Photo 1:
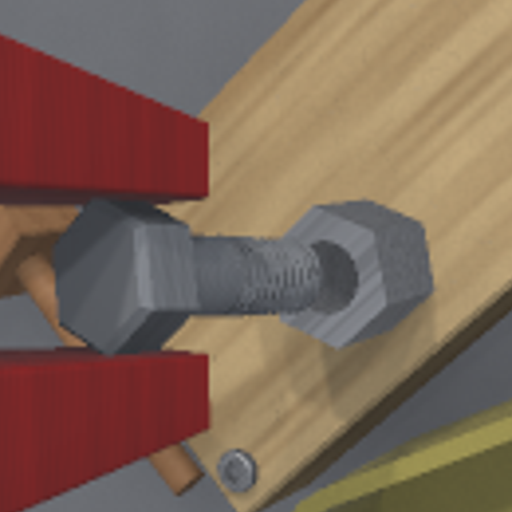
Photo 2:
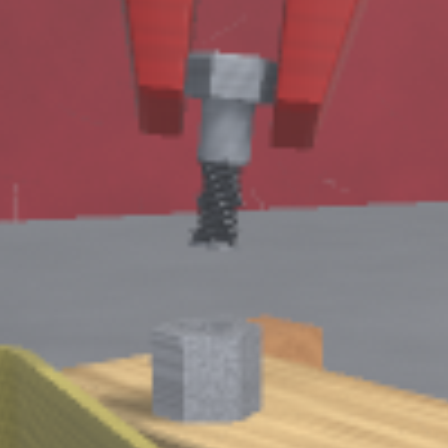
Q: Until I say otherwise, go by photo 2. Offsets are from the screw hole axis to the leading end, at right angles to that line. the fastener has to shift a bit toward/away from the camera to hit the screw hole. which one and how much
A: away, 3 mm

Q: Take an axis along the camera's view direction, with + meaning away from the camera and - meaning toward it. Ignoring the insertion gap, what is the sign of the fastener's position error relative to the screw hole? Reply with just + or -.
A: -

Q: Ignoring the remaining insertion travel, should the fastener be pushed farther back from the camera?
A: Yes.

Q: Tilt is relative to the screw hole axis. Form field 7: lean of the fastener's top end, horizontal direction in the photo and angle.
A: Right, 7°

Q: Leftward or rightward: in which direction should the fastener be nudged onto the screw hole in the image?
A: Leftward

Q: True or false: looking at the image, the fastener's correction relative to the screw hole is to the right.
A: False

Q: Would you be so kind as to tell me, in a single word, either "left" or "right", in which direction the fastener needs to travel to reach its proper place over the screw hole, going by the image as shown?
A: left

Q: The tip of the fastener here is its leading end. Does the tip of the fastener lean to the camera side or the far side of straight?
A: It leans to the camera side, by 7°.

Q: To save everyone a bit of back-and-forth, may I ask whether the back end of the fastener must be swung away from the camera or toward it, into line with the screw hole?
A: Toward
